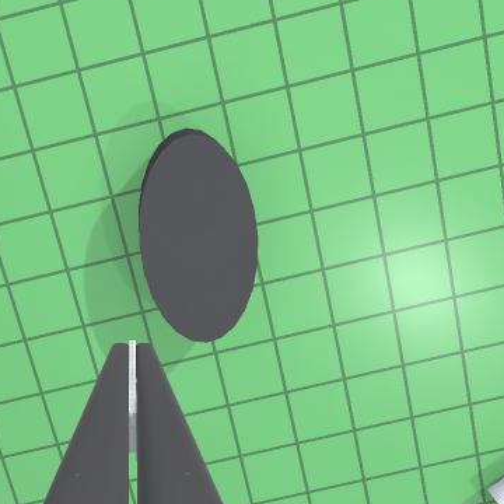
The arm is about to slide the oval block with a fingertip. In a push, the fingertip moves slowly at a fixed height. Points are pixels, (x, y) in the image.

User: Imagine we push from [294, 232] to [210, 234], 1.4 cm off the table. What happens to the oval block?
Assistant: It slides along with almost no turn.
